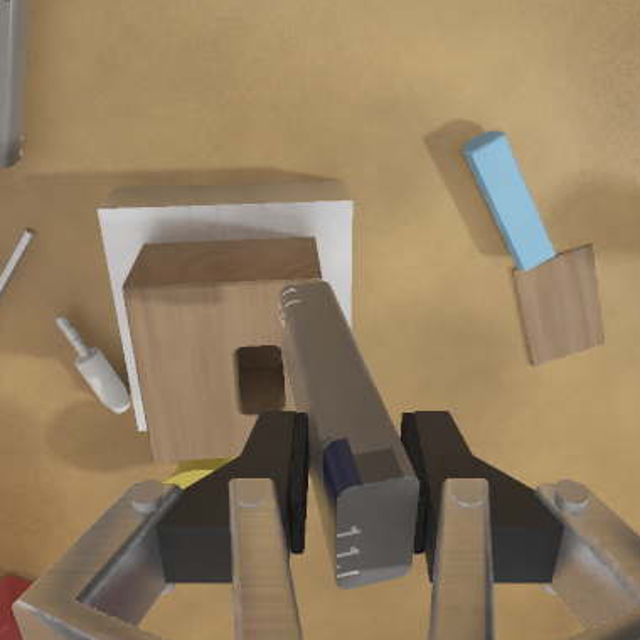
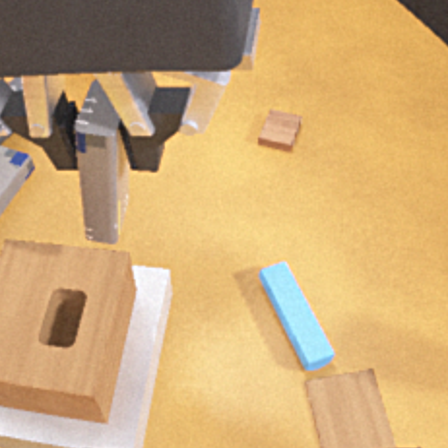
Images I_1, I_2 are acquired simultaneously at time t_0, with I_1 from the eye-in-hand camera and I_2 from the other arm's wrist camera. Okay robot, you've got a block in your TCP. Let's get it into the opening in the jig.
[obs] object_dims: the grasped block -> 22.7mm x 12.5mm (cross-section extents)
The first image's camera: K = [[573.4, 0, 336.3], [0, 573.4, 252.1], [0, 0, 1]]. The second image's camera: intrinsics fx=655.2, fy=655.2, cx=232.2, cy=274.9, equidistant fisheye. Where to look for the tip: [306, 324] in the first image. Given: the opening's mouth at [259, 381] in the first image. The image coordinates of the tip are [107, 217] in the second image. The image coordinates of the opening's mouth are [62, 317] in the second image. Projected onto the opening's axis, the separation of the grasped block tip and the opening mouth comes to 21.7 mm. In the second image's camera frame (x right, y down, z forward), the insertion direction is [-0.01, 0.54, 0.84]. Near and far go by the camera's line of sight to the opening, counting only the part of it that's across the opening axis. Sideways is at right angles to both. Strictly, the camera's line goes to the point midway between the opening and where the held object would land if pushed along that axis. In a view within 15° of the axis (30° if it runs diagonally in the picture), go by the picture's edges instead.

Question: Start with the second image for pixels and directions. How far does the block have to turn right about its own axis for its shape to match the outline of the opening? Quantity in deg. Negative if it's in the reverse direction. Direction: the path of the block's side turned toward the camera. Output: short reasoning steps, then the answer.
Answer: Across its tip, its midline runs from [90, 214] to [123, 220]
Matched to the opening, that would run from [90, 214] to [123, 220]
So it's rolled about 0°
=> 0
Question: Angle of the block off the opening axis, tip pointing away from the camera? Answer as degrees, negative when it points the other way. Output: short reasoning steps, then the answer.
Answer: If it were straight, the block would be seen about 39° from end-on
It's seen about 35° from end-on
Its back end leans 39 - 35 = 4° towards the camera, so its tip points away from the camera
=> +4
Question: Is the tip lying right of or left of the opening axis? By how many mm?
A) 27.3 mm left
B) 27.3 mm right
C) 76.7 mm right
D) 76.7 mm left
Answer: B
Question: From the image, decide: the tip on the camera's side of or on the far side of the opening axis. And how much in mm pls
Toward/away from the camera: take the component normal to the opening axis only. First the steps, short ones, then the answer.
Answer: The second image: tip at [107, 217], opening at [62, 317]
The first image: tip at [306, 324], opening at [259, 381]
Let g be the gap along the axis, d the offset away from the second image's camera, and s the offset to the right in the second image
s ≈ 27.3 mm
In the second image it looks 27.3 mm out along the axis: 0.53 g + 0.85 d - 0.09 s = 27.3
In the first image it looks -13.3 mm out along the axis: 0.6 g - 0.66 d - 0.44 s = -13.3
Solving: g = 21.6 mm, d = 21.6 mm
=> Far side, 21.6 mm
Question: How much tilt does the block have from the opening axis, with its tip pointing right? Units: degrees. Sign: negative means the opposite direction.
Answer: -5
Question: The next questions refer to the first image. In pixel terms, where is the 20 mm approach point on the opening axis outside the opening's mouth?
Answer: [257, 428]
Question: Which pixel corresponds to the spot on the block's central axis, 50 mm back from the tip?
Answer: [362, 492]
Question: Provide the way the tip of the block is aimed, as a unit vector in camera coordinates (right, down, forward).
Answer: [-0.23, -0.44, 0.87]
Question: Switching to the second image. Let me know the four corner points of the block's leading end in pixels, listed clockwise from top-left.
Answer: [98, 190], [130, 195], [117, 245], [83, 239]
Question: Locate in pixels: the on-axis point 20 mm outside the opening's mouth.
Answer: [50, 289]
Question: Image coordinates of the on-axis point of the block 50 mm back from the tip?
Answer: [103, 125]
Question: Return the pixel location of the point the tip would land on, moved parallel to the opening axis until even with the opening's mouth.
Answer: [115, 250]
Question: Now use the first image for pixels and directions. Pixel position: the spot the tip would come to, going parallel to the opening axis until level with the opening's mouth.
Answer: [302, 282]
